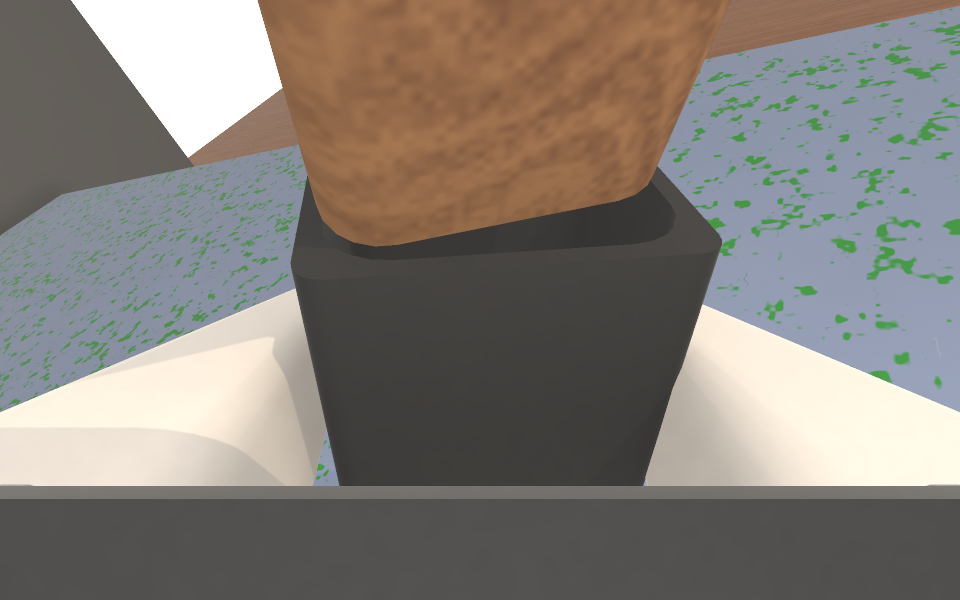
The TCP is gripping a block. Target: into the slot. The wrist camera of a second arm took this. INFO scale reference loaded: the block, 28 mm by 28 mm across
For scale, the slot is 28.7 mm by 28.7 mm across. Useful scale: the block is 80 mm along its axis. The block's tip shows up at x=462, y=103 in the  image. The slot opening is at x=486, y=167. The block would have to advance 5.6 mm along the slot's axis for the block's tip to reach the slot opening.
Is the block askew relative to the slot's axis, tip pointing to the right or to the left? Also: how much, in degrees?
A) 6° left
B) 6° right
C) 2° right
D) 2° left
D

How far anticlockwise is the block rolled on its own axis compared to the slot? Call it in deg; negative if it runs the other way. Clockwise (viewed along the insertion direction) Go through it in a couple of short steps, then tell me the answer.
Across its tip, its midline runs from x=306, y=127 to x=603, y=81
Matched to the slot, that would run from x=304, y=110 to x=611, y=96
So it's rolled about 9° anticlockwise
So: 9

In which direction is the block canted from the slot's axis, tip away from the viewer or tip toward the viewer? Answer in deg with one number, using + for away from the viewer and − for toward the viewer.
21

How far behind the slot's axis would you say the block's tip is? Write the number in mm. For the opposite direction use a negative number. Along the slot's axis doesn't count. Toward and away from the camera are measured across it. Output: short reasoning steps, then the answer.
Tip at x=462, y=103, slot at x=486, y=167
Gap along the axis ≈ 5.6 mm
Pushed straight in, it lands at x=462, y=162
Its miss has a component of 4.4 px away from the viewer
Scale that way ≈ 4.6 px/mm
Offset = 4.4 / 4.6 = 1.0 mm
So: 1.0

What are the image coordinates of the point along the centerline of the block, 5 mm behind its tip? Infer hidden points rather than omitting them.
x=464, y=53

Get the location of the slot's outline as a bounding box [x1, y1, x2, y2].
[316, 108, 700, 265]

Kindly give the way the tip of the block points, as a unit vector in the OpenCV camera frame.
[-0.06, 0.51, 0.86]

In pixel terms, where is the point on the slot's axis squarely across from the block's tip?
x=487, y=107

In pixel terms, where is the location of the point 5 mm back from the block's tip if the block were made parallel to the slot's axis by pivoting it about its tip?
x=462, y=43

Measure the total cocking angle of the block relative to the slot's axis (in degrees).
21°
